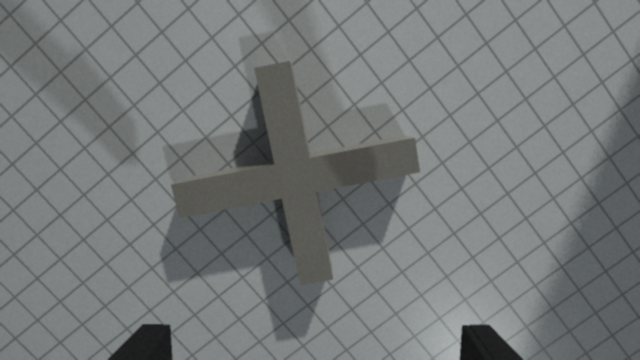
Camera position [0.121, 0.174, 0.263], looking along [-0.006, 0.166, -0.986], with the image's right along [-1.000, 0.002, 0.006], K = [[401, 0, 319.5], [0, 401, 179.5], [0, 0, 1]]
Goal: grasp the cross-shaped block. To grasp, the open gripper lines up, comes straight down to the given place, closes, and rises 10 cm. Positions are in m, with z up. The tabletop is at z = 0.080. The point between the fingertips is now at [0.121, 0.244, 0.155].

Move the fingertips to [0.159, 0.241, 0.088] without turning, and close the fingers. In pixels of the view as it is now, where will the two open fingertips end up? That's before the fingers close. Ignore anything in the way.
[140, 259] and [325, 260]

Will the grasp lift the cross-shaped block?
No.

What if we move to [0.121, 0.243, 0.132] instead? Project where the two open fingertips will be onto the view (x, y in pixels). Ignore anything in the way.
[196, 310] and [435, 311]
